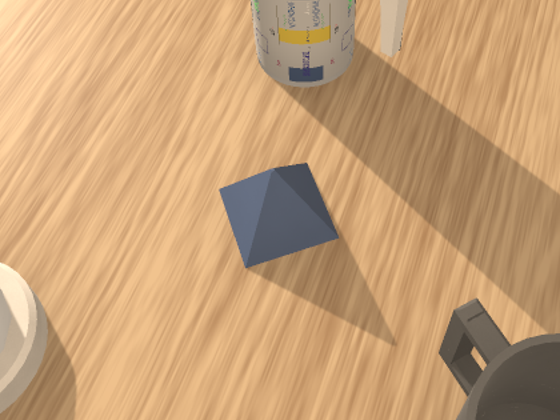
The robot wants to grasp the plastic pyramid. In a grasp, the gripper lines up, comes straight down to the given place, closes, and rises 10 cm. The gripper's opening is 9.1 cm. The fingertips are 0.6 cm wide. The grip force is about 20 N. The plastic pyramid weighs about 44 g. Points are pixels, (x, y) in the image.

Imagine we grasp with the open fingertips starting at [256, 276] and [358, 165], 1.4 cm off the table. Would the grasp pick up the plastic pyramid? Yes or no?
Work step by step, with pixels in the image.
Way in: clear.
The fingers overlap it by 0.8 cm from their tips.
They meet a corner or a slope.
That's too steep for friction to hold.
Answer: No
